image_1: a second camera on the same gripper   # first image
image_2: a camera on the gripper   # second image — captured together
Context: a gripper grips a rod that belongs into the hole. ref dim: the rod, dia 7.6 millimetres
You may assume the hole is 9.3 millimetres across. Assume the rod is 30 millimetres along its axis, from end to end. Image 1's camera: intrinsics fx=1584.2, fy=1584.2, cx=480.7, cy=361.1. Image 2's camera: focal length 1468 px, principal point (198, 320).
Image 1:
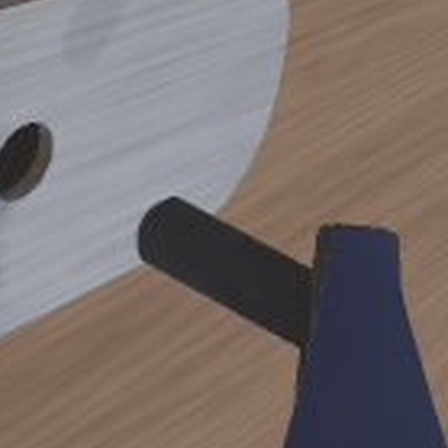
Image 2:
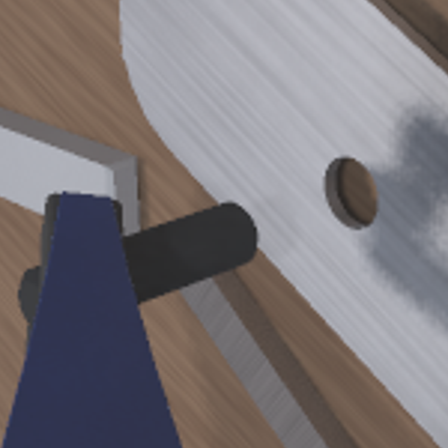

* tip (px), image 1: (153, 225)
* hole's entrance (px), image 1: (23, 162)
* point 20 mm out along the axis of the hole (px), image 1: (169, 242)
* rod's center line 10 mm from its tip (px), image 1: (230, 267)
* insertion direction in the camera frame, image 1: [-0.84, -0.45, 0.29]
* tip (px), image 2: (242, 230)
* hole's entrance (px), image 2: (350, 193)
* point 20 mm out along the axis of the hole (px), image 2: (229, 236)
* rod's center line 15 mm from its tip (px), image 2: (141, 266)
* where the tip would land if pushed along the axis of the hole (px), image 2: (346, 193)
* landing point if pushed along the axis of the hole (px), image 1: (27, 156)
